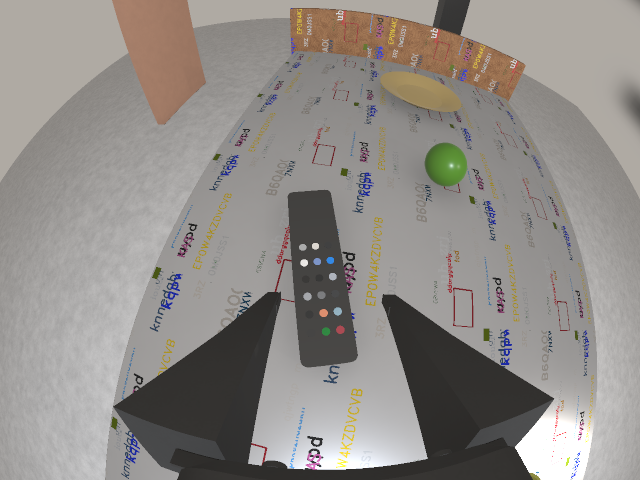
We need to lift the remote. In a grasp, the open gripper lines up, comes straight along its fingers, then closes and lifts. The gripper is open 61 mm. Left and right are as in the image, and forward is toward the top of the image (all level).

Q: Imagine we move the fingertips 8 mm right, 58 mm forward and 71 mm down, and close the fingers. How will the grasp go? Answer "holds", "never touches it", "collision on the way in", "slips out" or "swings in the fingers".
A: collision on the way in

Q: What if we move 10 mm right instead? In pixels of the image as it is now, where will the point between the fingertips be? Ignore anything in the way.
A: (349, 297)

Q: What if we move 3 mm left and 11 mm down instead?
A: (326, 302)
